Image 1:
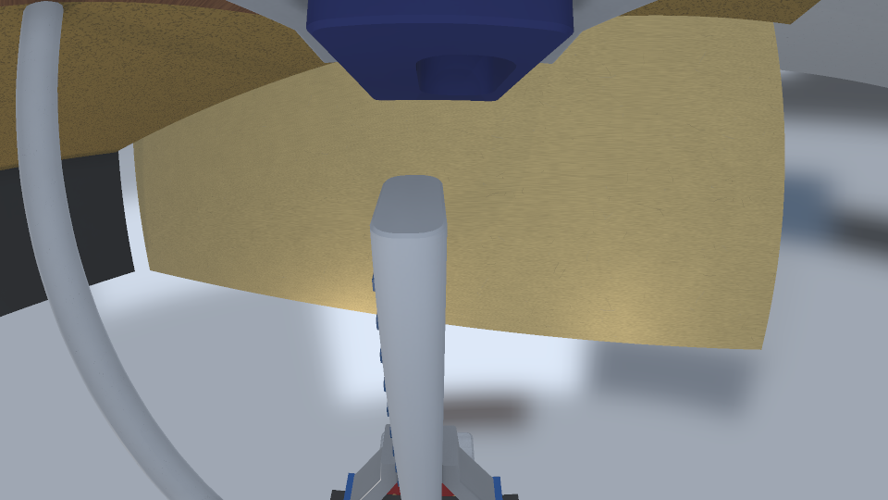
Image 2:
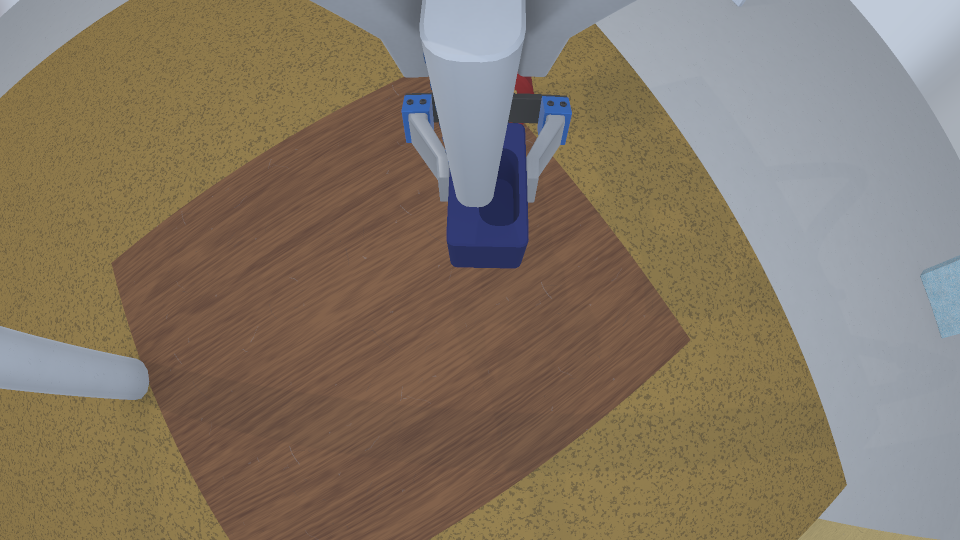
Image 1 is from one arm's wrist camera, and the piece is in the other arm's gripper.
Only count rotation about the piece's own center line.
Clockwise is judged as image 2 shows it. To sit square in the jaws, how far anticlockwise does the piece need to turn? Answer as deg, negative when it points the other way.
2
